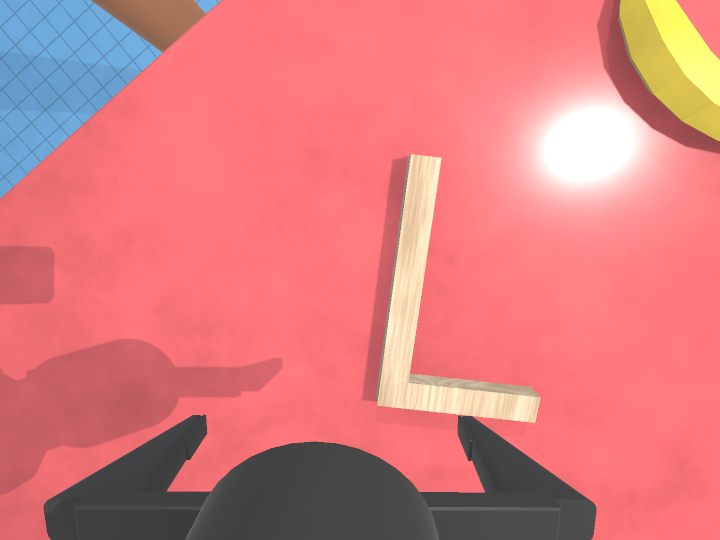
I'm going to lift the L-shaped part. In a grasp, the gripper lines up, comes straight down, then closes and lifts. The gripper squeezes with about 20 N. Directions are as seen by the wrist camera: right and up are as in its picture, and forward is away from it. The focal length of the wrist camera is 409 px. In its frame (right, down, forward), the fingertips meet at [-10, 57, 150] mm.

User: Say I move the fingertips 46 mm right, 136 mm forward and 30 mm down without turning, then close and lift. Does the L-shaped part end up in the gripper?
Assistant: No

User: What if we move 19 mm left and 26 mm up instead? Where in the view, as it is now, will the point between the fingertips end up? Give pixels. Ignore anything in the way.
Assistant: [279, 353]

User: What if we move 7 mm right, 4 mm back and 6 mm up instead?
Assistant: [350, 411]

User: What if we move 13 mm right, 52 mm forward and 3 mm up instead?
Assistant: [365, 377]

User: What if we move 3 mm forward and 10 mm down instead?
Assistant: [332, 448]

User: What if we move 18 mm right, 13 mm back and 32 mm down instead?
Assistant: [383, 533]

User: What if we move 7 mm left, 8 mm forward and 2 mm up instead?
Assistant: [316, 411]
